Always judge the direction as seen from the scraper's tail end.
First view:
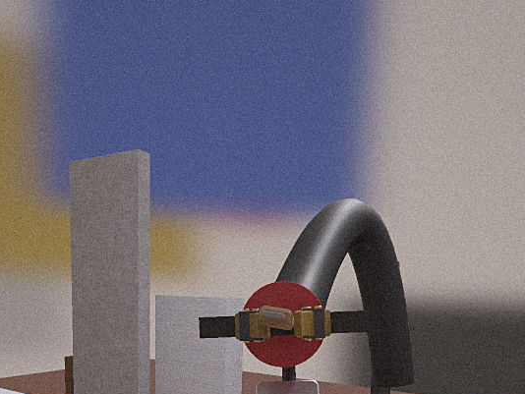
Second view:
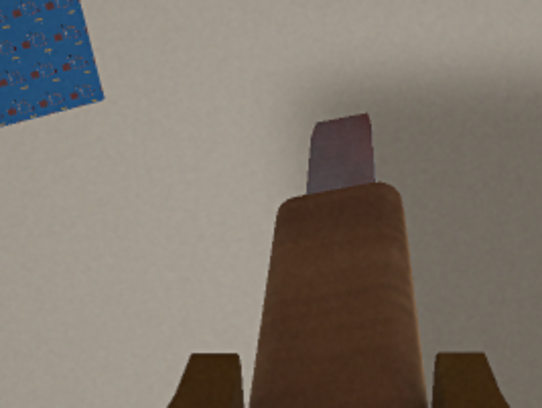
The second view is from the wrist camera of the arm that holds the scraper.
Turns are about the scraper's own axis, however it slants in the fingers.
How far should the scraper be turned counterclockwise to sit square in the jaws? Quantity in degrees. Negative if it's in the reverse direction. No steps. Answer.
-12
